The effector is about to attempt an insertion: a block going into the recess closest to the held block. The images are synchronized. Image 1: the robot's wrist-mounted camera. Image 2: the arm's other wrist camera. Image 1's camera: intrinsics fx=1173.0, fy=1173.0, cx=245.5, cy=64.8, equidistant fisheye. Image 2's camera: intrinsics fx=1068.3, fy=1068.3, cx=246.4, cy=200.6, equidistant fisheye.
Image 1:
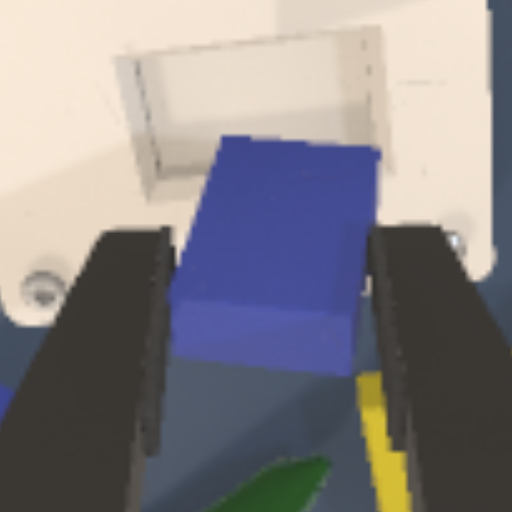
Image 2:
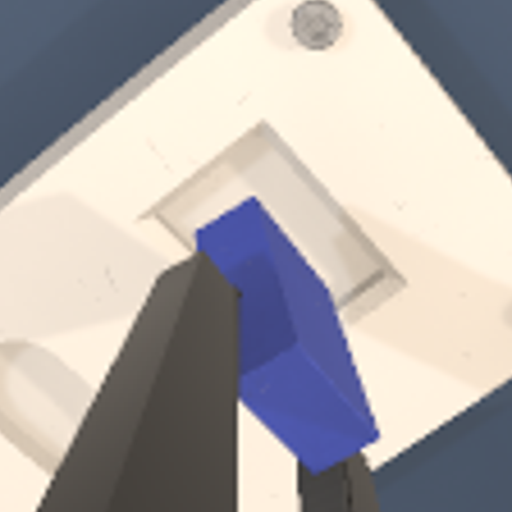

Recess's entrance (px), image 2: (274, 254)
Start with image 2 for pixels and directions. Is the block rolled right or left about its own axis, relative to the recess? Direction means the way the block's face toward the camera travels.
Right
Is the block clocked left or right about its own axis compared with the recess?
Right
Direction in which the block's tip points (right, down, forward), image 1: [0.18, -0.53, 0.83]
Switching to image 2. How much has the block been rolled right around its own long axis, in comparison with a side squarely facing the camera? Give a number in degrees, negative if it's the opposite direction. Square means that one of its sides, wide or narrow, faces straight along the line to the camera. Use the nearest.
-19
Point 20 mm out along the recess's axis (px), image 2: (289, 358)
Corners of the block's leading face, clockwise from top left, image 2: (193, 231), (253, 193), (327, 287), (271, 320)
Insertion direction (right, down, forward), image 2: [-0.05, -0.42, 0.90]
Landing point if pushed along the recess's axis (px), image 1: (298, 122)
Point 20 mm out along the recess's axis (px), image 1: (260, 254)
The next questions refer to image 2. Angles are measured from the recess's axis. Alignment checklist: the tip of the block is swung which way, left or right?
left
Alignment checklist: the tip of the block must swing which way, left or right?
right
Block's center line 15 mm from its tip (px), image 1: (274, 280)
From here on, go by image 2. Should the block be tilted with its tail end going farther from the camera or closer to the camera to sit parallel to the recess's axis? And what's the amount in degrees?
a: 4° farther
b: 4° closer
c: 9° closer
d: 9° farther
c
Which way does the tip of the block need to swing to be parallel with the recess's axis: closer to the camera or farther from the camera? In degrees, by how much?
9° farther
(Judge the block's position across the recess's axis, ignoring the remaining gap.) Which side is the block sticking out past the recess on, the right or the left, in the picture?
left
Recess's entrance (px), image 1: (258, 118)
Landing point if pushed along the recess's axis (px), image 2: (258, 225)
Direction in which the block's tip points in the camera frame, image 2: [-0.16, -0.55, 0.82]
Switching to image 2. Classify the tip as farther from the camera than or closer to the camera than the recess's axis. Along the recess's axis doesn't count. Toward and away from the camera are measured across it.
Closer
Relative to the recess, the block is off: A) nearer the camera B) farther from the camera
A
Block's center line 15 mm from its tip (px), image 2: (291, 361)
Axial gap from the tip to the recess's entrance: 7.7 mm
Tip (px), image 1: (301, 170)
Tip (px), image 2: (263, 260)
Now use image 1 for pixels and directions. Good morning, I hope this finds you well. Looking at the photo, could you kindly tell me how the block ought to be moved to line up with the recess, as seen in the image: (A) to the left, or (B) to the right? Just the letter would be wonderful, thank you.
A
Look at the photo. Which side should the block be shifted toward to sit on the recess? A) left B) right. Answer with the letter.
A
